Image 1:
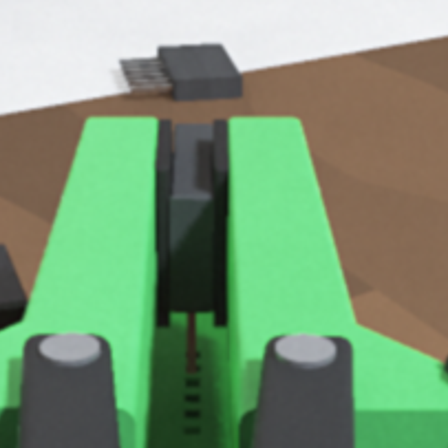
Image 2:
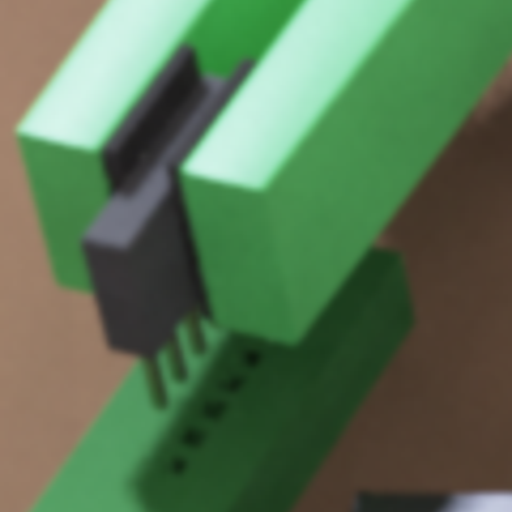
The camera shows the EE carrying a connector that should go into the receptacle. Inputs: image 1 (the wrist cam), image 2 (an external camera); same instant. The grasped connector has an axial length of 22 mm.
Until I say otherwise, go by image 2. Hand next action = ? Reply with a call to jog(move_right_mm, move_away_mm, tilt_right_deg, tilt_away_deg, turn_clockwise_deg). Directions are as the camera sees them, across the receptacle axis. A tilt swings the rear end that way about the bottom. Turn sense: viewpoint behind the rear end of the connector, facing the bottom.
jog(0.0, 0.0, 0, 0, 0)

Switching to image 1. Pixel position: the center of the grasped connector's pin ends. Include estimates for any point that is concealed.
(191, 334)

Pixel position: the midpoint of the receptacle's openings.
(192, 389)

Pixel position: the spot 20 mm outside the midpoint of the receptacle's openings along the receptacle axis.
(192, 233)

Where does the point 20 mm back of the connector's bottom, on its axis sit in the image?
(192, 172)

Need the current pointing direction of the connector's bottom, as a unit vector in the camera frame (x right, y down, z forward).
[0.00, 0.92, 0.38]

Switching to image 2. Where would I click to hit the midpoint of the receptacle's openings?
(222, 396)

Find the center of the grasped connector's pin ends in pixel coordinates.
(209, 338)

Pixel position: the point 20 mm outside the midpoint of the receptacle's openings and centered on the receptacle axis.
(184, 235)

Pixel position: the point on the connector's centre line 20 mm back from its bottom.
(169, 174)

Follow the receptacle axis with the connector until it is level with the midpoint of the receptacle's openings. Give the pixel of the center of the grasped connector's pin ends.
(222, 396)

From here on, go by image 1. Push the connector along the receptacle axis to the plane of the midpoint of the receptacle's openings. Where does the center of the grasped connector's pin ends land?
(191, 389)

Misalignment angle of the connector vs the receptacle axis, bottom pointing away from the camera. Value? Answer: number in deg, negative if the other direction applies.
0
